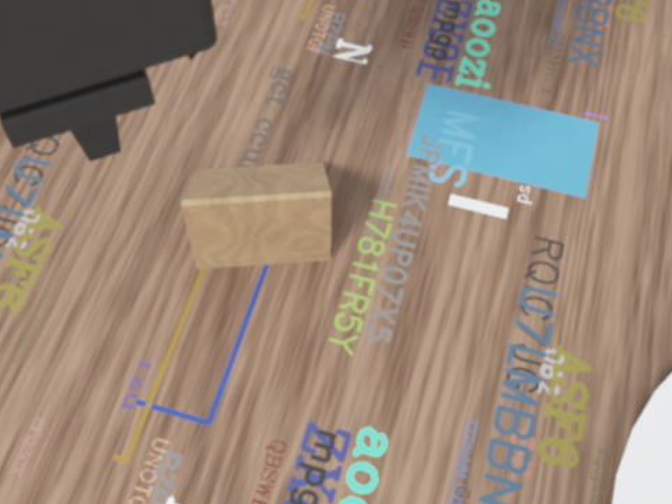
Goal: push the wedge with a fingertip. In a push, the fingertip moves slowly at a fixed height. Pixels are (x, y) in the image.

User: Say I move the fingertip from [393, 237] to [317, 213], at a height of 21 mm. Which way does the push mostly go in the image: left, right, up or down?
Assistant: left

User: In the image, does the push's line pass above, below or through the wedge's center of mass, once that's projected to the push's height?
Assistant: Through it

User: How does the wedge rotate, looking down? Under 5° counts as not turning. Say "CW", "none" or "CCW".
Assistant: none
